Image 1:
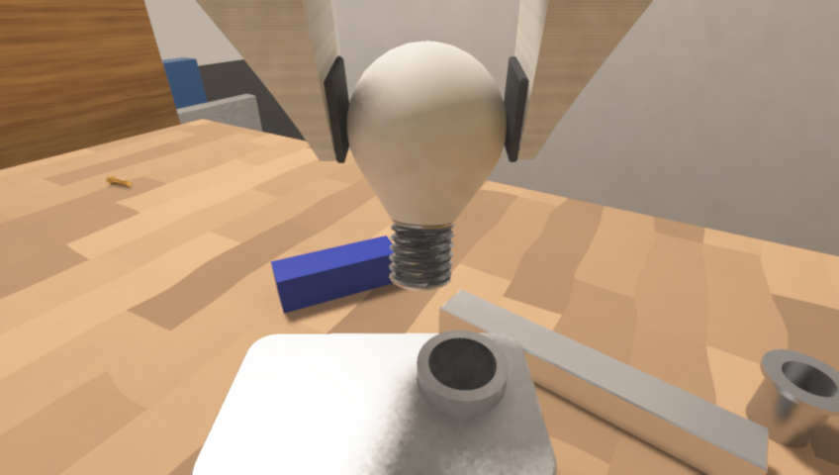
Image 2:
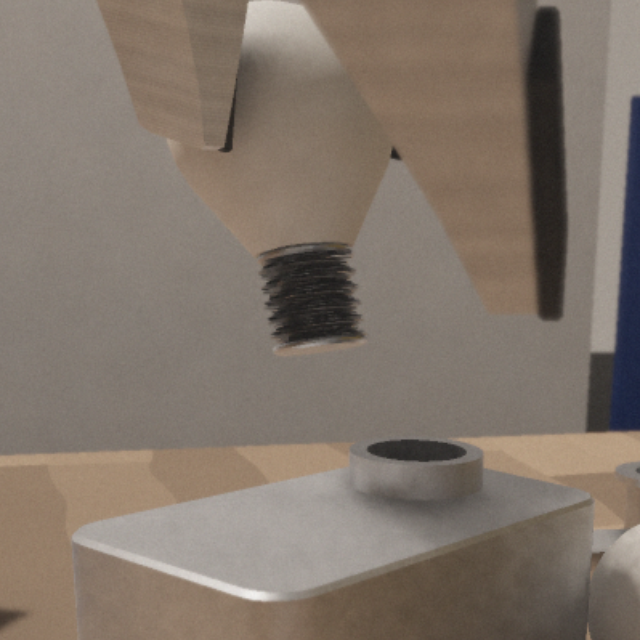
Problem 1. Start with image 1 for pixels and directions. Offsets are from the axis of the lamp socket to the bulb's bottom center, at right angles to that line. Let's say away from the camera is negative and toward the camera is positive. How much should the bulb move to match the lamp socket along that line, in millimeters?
+11.9 mm
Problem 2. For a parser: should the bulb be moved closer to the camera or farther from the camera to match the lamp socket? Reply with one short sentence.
It should be moved closer to the camera.
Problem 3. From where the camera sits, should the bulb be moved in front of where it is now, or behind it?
in front
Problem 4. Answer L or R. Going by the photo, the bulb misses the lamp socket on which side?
L
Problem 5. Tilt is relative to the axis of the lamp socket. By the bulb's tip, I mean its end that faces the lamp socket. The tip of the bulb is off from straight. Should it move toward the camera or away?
away
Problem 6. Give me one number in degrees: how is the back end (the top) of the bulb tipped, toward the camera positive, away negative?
-16°
